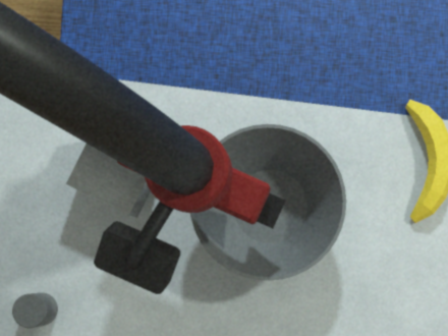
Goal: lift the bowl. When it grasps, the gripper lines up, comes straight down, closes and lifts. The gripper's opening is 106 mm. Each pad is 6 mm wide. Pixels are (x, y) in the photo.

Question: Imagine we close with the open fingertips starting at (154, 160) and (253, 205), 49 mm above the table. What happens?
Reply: It swings in the fingers, since they grip too far from its center of mass.
